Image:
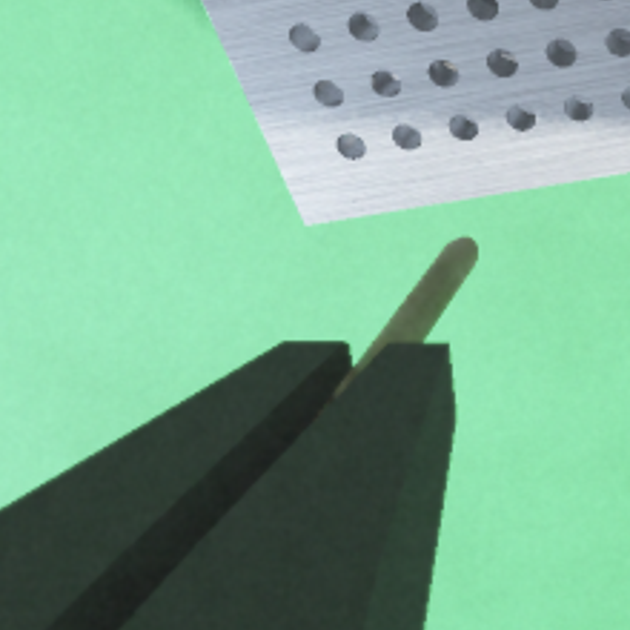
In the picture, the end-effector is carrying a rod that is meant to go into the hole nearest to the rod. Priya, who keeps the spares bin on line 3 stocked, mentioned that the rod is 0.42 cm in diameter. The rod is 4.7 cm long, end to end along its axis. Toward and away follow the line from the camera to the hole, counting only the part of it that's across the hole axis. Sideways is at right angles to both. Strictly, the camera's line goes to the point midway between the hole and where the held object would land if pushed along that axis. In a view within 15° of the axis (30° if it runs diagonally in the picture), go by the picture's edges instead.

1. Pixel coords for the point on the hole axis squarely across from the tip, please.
[447, 252]
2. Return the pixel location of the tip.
[466, 247]
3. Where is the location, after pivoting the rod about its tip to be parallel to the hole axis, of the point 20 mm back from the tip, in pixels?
[414, 347]
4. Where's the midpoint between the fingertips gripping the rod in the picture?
[375, 373]
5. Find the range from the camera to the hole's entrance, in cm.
17.7 cm
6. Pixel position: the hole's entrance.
[520, 117]
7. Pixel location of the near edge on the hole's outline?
[527, 106]
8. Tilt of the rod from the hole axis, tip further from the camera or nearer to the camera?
further
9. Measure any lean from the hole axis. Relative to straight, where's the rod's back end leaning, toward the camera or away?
It's leaning toward the camera.
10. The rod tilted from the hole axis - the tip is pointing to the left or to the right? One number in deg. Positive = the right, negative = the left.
+4
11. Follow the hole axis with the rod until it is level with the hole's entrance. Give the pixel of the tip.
[536, 113]
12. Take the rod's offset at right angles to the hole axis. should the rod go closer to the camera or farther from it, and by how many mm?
farther from the camera, 1.9 mm
